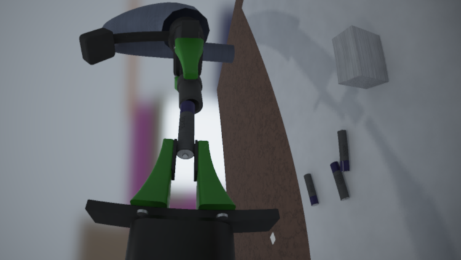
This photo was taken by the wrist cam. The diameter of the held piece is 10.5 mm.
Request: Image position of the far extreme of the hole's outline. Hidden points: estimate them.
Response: (191, 112)

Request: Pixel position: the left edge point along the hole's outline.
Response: (182, 106)

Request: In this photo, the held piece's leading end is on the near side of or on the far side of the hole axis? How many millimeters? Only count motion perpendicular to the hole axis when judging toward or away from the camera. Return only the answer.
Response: Near side, 5 mm

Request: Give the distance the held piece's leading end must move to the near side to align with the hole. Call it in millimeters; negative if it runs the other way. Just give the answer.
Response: -5

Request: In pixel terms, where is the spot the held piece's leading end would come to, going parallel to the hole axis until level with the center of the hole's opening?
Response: (187, 100)

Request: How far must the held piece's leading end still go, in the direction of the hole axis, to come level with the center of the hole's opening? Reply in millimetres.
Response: 6 mm

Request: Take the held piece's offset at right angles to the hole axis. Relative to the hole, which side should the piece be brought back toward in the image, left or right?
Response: Right

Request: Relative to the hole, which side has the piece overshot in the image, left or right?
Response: Left

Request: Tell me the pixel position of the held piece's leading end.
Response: (187, 106)

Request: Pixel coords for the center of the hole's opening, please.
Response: (191, 105)

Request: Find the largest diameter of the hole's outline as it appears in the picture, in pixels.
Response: 18 px

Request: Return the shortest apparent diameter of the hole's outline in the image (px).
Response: 14 px

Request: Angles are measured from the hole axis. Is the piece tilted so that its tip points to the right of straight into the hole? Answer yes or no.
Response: yes

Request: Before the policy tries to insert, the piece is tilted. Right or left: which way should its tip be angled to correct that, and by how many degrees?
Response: Left, 3.7 degrees

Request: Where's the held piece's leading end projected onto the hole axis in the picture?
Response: (191, 111)

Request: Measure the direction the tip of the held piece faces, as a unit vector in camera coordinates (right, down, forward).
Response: [0.02, -0.70, 0.72]

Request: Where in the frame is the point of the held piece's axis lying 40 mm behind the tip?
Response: (185, 149)

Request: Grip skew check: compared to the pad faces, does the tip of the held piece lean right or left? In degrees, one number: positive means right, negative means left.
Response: -0.1
